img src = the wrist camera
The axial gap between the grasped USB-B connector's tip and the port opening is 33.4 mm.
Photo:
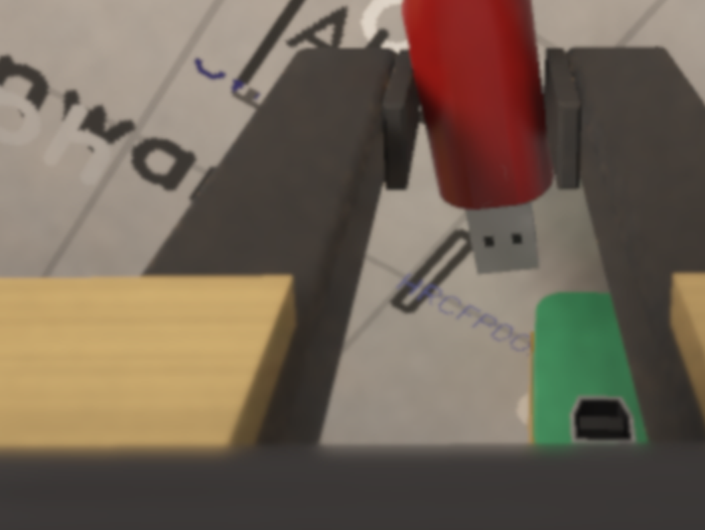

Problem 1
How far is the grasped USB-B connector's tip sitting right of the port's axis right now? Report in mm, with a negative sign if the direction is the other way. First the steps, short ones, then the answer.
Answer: Tip at (507, 253), port at (601, 419)
Gap along the axis ≈ 33.4 mm
Pushed straight in, it lands at (505, 421)
Its miss has a component of 95.8 px left
Scale that way ≈ 6.72 px/mm
Offset = 95.8 / 6.72 = 14.3 mm
So: -14.3
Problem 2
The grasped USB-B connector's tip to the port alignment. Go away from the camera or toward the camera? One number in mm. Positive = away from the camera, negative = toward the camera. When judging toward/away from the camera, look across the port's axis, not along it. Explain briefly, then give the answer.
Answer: Tip at (507, 253), port at (601, 419)
Gap along the axis ≈ 33.4 mm
Pushed straight in, it lands at (505, 421)
Its miss has a component of 9.6 px toward the camera
Scale that way ≈ 5.44 px/mm
Offset = 9.6 / 5.44 = 1.8 mm
So: 1.8
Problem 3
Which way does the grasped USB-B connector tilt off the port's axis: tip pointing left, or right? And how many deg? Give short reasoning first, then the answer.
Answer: Tip at (507, 253)
30 mm back along its center line: (475, 61)
If it were straight, that would be at (510, 56)
The difference has a component of 33.7 px left
At about 8.69 px/mm, that's 33.7 / 8.69 = 3.9 mm
Its back end leans asin(3.9 / 30) = 7° that way, so its tip points right
So: right, 7°
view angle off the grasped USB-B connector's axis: 47°
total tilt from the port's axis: 8°
